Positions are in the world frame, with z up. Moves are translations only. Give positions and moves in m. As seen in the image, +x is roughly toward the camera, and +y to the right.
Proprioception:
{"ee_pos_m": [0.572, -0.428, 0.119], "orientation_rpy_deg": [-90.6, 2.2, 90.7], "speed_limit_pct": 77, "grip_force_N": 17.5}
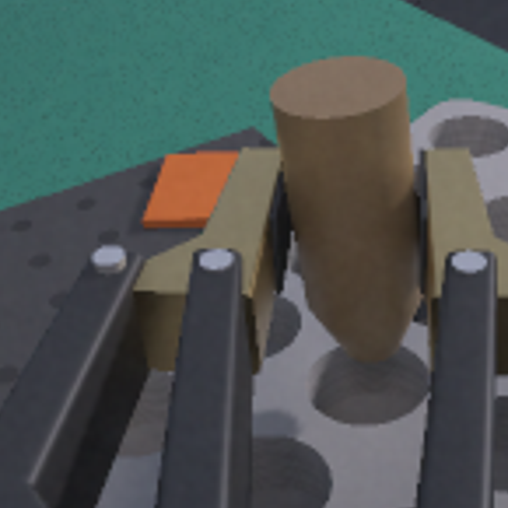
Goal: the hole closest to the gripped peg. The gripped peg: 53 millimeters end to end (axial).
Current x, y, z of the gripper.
[0.572, -0.428, 0.119]

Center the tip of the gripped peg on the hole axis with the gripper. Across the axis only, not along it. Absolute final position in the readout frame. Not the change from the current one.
[0.571, -0.429, 0.119]

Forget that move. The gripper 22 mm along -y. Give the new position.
[0.572, -0.450, 0.119]
